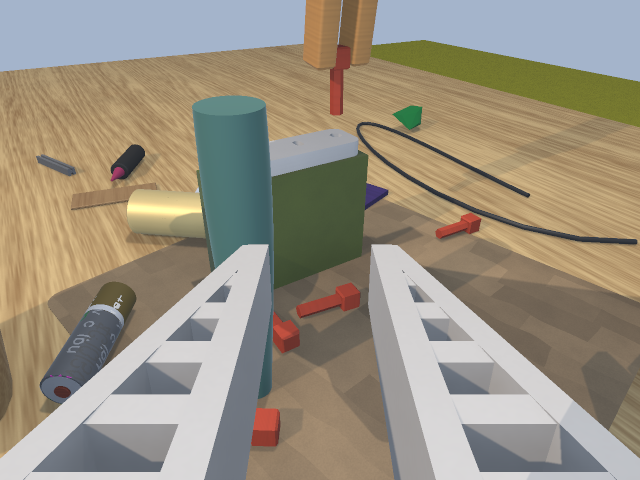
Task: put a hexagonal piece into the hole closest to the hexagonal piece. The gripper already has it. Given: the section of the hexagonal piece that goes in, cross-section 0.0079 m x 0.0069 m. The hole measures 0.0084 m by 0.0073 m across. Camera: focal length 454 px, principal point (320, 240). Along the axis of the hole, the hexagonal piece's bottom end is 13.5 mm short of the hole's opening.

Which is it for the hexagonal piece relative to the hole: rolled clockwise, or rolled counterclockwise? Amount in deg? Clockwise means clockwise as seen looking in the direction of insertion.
Can't tell exactly from this view: probably between 27° clockwise and 10° counterclockwise. I'd look again from closer, or from another side.

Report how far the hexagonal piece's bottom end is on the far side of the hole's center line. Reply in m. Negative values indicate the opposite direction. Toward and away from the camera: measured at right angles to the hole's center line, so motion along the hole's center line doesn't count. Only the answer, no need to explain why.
0.0002

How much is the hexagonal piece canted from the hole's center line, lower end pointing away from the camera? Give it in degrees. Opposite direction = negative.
-1

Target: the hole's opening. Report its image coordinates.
(335, 135)

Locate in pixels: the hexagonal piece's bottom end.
(336, 113)

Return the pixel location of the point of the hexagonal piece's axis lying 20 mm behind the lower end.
(336, 80)

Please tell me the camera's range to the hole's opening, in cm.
29.6 cm

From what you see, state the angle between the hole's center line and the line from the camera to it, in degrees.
71

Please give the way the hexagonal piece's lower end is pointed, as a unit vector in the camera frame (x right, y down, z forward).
[0.01, 0.85, 0.52]

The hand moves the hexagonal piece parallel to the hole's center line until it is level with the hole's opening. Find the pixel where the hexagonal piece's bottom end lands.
(335, 135)
